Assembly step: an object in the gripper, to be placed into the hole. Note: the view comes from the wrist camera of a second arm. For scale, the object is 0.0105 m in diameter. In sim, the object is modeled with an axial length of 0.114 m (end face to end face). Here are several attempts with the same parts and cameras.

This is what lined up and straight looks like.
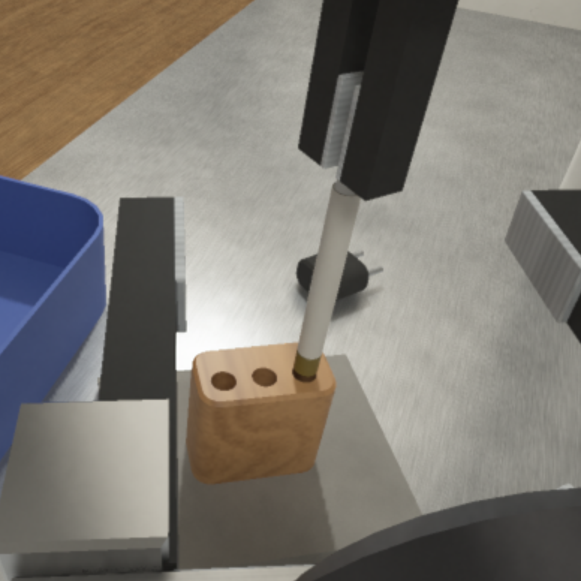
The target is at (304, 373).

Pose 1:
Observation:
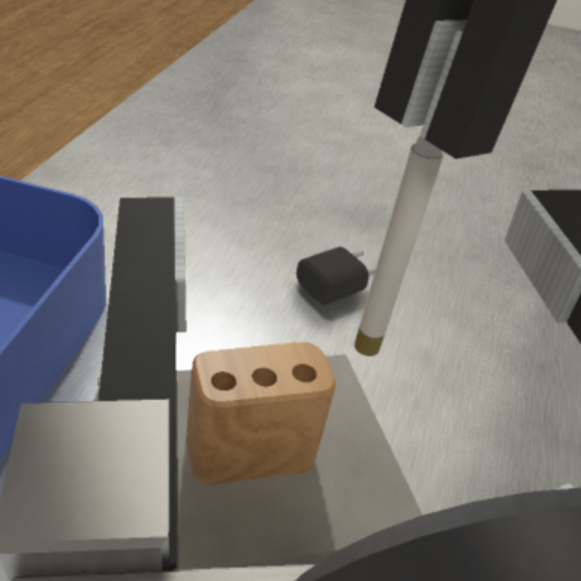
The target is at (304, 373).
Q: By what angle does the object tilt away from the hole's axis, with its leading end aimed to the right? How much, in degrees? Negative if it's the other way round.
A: 0
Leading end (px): (366, 348)
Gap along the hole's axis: 21 mm

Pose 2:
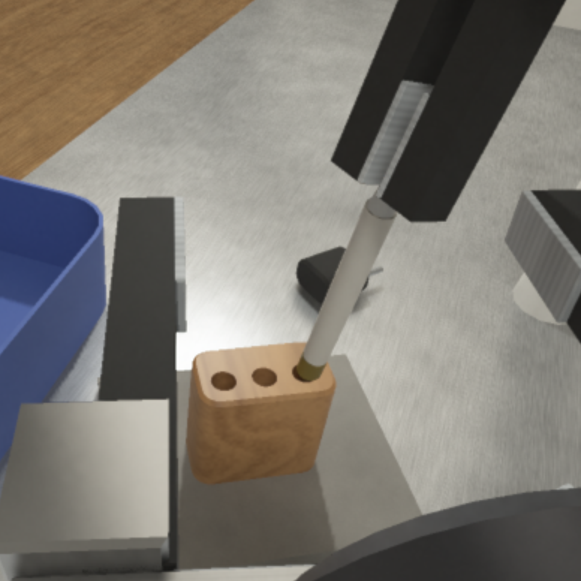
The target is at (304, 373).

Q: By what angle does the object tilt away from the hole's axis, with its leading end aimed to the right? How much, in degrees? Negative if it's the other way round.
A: -6

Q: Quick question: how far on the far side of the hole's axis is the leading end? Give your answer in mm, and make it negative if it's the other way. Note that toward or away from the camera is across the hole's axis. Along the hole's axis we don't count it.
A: -8
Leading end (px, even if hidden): (308, 371)
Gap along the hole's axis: 9 mm
